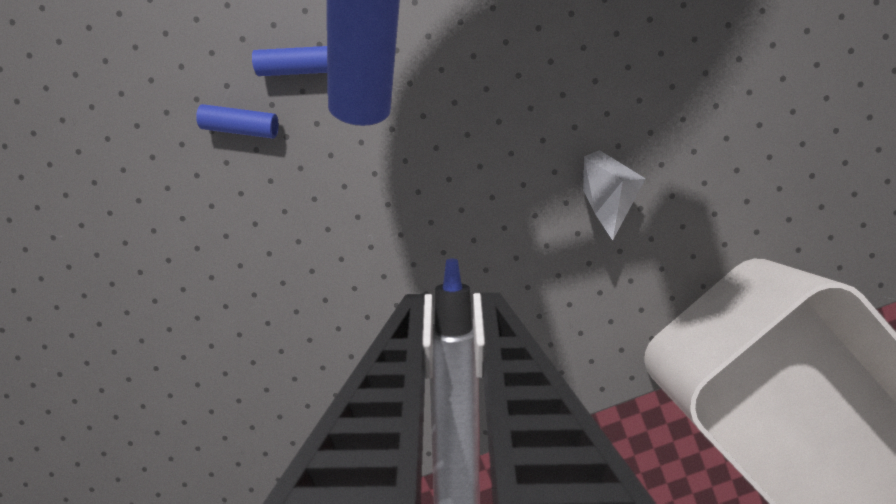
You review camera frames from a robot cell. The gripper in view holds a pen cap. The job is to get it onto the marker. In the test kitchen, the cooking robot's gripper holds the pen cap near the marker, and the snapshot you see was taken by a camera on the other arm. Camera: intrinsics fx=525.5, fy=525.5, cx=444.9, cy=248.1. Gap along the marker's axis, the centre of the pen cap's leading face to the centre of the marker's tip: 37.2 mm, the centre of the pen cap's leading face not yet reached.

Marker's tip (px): [451, 260]
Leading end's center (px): [359, 108]
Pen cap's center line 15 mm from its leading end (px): [361, 47]
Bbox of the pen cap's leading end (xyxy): [328, 91, 390, 126]
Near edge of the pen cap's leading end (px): [355, 126]
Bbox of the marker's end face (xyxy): [446, 258, 457, 261]
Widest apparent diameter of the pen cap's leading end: 63 px
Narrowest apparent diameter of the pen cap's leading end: 34 px
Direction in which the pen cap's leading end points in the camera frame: [-0.15, 0.67, 0.72]
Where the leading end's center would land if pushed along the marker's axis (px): [369, 260]
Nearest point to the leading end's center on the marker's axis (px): [448, 106]
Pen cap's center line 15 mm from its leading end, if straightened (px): [355, 40]
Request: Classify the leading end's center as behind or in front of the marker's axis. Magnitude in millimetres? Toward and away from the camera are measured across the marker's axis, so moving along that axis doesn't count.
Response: 2.8 mm behind
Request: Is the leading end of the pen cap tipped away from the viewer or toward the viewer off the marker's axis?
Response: Away
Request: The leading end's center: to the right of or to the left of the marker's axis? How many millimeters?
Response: 20.8 mm left
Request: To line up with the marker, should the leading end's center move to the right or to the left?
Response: Right
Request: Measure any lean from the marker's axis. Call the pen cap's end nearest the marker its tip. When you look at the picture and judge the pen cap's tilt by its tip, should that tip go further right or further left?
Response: The tip should go further right.
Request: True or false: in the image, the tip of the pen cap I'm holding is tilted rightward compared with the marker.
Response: False
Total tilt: 34°
